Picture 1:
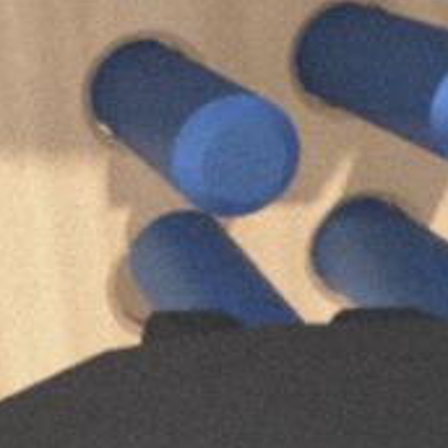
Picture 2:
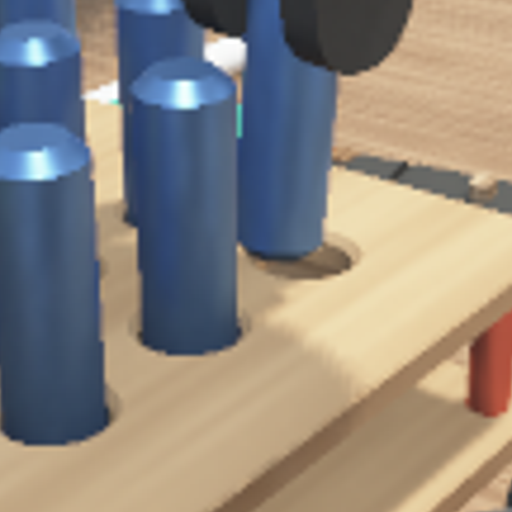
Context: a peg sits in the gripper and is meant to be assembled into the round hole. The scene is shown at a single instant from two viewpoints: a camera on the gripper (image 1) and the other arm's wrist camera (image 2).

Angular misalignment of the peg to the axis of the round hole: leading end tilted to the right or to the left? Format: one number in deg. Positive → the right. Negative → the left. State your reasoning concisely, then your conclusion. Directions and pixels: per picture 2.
Leading end at [276, 252]
10 mm back along its center line: [283, 160]
If it were straight, that would be at [277, 163]
The difference has a component of 6.6 px to the right
At about 9.95 px/mm, that's 6.6 / 9.95 = 0.7 mm
Its rear end leans asin(0.7 / 10) = 4° that way, so its leading end points to the left
So: -4
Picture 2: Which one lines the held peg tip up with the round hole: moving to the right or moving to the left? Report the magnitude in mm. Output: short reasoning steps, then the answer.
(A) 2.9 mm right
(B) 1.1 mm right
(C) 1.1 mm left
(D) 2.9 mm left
Leading end at [276, 252], round hole at [303, 253]
Gap along the axis ≈ 1.7 mm
Pushed straight in, it lands at [276, 266]
Its miss has a component of 27.6 px to the left
Scale that way ≈ 9.53 px/mm
Offset = 27.6 / 9.53 = 2.9 mm
So: A
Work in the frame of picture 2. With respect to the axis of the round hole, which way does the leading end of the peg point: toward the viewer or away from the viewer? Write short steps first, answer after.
If it were straight, the peg would be seen about 63° from end-on
It's seen about 69° from end-on
Its rear end leans 69 - 63 = 6° away from the viewer, so its leading end points toward the viewer
So: toward
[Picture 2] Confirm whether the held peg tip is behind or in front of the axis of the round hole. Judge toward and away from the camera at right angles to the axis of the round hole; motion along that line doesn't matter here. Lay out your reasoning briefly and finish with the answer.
Picture 2: leading end at [276, 252], round hole at [303, 253]
Picture 1: leading end at [174, 248], round hole at [168, 285]
Let g be the gap along the axis, d the offset away from picture 2's camera, and s the offset to the right in picture 2
s ≈ -2.9 mm
In picture 2 it looks 0.0 mm out along the axis: 0.89 g + 0.45 d = 0.0
In picture 1 it looks -2.3 mm out along the axis: 0.43 g + 0.9 d + 0.07 s = -2.3
Solving: g = 1.6 mm, d = -3.1 mm
So: in front
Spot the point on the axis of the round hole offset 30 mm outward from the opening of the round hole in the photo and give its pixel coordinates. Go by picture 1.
[284, 419]
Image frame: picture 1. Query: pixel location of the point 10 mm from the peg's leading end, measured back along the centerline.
[209, 296]
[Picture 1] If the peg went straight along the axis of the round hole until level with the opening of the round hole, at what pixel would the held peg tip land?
[169, 243]
